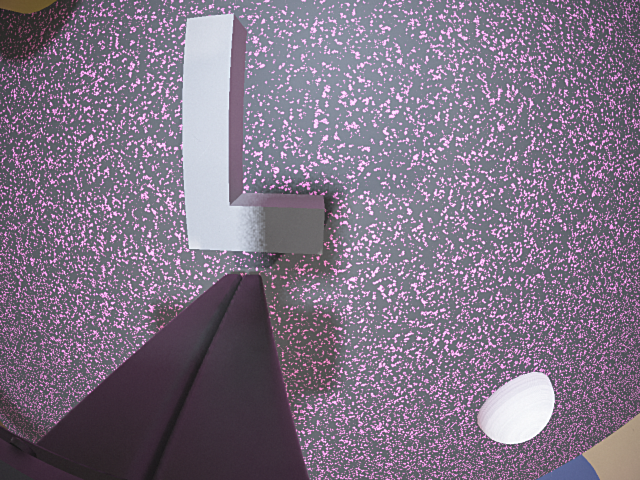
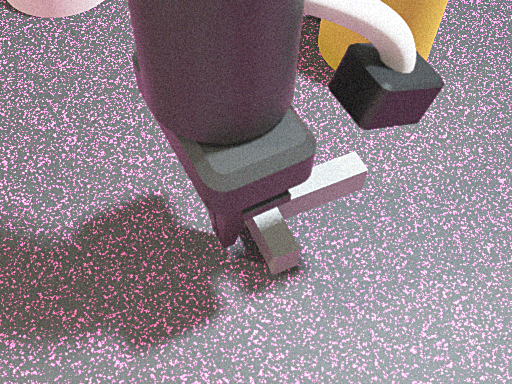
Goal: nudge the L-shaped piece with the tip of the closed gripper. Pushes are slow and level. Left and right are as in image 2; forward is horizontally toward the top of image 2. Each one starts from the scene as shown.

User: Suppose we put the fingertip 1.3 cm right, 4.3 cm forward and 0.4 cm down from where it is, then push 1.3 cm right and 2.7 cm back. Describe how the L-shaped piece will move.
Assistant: It slides, and turns counterclockwise by about 25° (seen from above).

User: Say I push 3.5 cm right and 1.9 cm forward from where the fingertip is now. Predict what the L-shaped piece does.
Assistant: It slides along with almost no turn.

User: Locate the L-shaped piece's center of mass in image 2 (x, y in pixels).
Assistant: (295, 204)

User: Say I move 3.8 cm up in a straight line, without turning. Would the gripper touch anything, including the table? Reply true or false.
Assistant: false

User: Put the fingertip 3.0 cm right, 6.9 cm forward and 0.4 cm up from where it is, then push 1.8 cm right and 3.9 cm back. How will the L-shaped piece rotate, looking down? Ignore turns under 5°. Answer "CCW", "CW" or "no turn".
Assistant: CW

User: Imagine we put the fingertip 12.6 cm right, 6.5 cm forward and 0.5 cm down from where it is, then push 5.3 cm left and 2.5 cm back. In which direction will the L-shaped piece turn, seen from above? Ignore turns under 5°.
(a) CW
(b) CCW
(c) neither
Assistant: c

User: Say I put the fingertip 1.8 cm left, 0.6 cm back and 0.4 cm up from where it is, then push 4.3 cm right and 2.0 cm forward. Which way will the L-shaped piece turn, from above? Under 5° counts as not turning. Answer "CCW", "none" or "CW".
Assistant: none

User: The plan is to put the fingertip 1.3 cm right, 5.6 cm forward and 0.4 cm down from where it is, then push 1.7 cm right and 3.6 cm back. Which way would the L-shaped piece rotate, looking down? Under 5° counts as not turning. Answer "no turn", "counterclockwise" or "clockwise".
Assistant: counterclockwise

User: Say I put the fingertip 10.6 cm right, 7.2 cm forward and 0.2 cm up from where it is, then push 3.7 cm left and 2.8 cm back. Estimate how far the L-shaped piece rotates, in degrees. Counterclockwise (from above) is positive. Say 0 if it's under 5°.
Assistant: 0

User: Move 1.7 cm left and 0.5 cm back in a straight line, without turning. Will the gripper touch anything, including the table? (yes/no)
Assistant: no

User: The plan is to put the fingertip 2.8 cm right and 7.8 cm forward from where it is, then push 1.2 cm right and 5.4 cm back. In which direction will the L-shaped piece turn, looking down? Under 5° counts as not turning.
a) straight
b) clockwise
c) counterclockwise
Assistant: a

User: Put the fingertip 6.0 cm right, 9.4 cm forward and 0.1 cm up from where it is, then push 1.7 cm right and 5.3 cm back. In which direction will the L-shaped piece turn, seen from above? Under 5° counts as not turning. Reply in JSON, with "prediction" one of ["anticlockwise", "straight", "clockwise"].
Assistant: {"prediction": "clockwise"}

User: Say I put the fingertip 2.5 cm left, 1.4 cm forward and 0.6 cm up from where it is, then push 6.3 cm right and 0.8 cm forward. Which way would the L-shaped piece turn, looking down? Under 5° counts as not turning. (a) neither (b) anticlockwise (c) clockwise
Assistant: a
